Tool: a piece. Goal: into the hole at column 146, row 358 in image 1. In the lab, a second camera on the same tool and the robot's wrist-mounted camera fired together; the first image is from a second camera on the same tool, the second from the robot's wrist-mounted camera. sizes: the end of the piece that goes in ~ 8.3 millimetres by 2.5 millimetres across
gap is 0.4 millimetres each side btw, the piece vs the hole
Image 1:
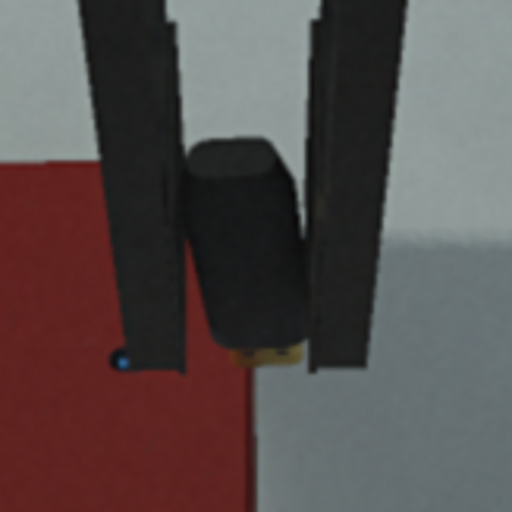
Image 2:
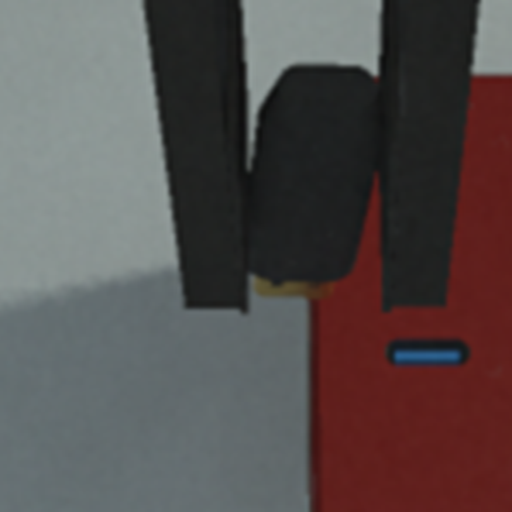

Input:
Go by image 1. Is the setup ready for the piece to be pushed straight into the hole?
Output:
No. Tilt the piece's tail end 4° right, pivoting on its tip. Shift the piece 14 mm left and 5 mm farther from the camera. Then slide it straight in.

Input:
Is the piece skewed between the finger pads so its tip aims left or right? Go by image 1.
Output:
right
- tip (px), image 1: x=267, y=357
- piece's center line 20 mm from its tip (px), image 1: x=250, y=265
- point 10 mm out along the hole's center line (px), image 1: x=140, y=317
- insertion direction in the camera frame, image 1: [0.04, 0.46, 0.89]
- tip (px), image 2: x=292, y=287
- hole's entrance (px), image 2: x=427, y=352
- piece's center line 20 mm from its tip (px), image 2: x=309, y=195
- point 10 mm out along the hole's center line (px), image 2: x=433, y=310
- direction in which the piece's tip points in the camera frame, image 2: [-0.07, 0.44, 0.90]
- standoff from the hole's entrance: 7 mm
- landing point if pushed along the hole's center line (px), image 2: x=292, y=319
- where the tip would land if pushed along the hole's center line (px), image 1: x=268, y=386

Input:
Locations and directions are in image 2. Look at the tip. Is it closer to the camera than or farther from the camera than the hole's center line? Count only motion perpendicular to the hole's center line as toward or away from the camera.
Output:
farther

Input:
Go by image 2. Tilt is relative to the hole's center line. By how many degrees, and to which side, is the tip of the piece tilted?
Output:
4° to the left

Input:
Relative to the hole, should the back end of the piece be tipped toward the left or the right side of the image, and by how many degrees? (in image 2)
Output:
Toward the left side, 4 degrees
